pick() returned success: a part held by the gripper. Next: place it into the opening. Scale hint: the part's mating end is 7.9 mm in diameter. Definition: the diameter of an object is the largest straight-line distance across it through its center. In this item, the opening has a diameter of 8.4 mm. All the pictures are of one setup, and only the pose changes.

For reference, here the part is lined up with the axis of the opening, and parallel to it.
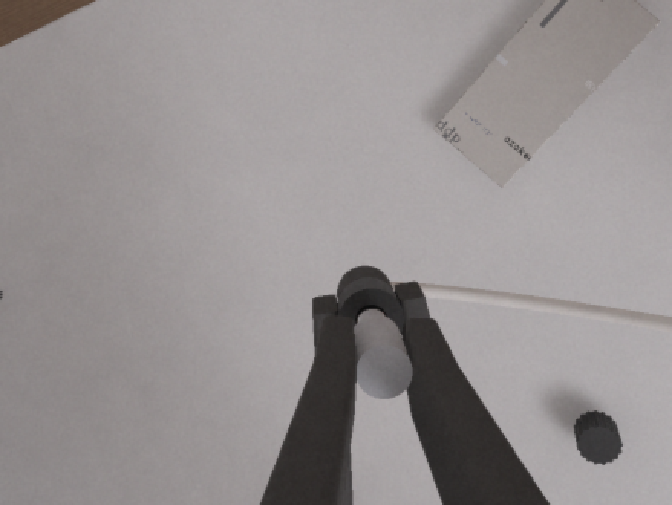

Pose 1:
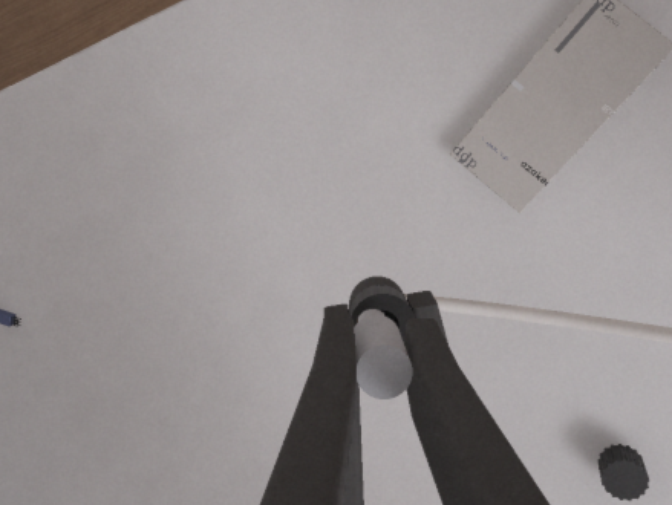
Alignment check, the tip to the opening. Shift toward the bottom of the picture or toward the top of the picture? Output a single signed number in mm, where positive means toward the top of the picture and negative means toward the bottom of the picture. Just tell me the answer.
-0.8
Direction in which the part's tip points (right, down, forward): [0.00, -0.14, 0.99]

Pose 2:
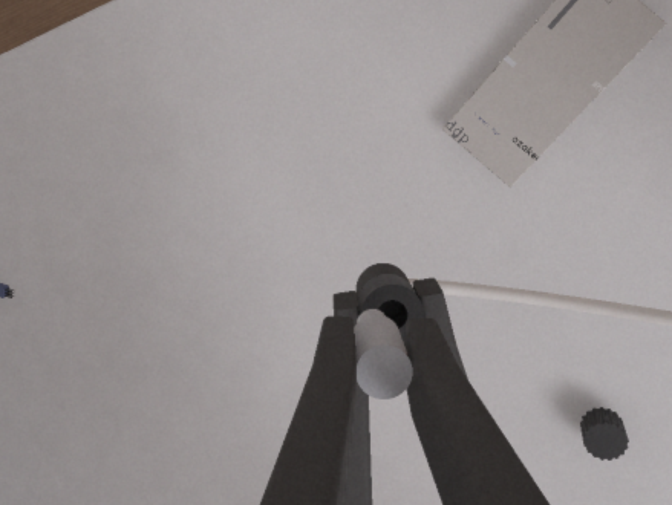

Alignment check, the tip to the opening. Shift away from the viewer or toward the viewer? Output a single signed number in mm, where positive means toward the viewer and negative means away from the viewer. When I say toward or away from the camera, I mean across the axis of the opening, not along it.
-2.0
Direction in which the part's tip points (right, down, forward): [0.00, -0.14, 0.99]
